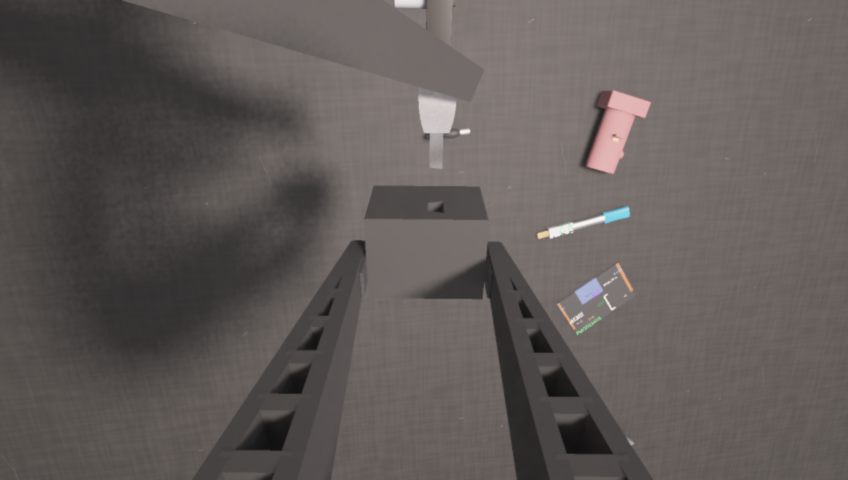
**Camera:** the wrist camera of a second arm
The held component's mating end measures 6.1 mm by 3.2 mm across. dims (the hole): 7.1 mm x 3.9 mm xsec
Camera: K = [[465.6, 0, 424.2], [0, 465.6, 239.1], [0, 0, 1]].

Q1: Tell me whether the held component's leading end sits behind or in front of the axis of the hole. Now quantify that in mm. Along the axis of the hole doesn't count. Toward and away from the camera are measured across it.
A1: 0.2 mm behind

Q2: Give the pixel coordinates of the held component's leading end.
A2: (435,164)

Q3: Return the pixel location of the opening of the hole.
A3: (435,206)

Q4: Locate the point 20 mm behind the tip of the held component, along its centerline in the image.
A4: (437,83)

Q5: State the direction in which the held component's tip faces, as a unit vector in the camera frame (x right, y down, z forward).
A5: [-0.01, 0.88, 0.47]

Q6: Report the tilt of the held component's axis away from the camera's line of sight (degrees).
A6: 71

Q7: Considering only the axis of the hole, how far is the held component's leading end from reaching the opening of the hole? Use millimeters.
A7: 11.6 mm

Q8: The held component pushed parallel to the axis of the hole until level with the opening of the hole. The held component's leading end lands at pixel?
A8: (434,206)

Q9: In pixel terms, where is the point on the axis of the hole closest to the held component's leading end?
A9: (436,165)

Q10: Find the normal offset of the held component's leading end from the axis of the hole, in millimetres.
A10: 0.3
